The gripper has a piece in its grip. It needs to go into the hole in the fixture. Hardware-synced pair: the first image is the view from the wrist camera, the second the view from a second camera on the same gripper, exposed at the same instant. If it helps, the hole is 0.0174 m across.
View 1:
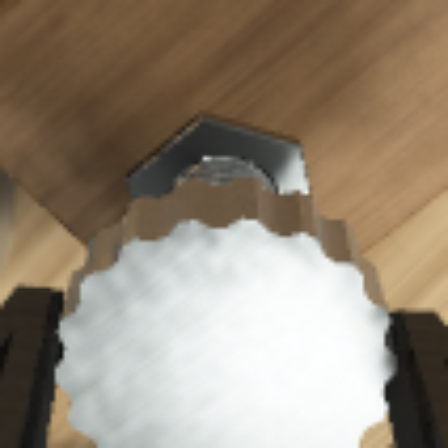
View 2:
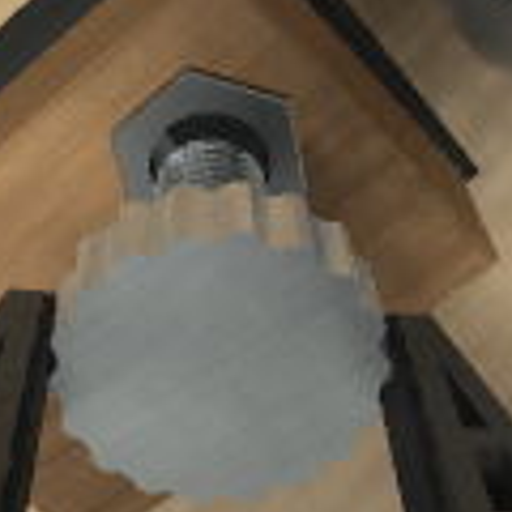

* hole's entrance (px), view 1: [223, 209]
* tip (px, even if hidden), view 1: [224, 205]
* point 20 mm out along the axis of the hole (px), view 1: [226, 279]
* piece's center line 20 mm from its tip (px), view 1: [224, 269]
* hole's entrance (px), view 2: [210, 167]
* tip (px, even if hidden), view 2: [209, 185]
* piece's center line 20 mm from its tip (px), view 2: [213, 260]
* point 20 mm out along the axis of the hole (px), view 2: [212, 234]
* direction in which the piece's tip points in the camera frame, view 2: [-0.03, -0.41, 0.91]
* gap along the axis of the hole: 2.0 mm
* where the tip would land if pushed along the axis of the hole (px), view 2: [209, 179]
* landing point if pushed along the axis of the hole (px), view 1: [224, 198]
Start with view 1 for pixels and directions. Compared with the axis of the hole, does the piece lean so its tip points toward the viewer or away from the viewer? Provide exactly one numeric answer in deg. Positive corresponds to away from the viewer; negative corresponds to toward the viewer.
3
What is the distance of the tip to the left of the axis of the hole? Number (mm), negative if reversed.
-0.2
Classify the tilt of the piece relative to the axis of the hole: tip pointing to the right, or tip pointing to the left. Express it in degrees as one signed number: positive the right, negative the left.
1
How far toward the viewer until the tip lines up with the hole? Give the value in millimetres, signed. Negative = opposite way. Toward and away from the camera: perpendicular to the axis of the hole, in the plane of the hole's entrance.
-1.8
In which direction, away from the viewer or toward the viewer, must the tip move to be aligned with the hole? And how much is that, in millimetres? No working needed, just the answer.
1.8 mm away
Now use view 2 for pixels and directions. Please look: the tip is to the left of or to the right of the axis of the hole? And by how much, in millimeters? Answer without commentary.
0.1 mm left
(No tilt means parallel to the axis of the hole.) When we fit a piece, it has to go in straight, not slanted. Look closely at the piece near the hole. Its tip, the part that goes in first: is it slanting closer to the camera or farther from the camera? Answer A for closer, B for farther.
A
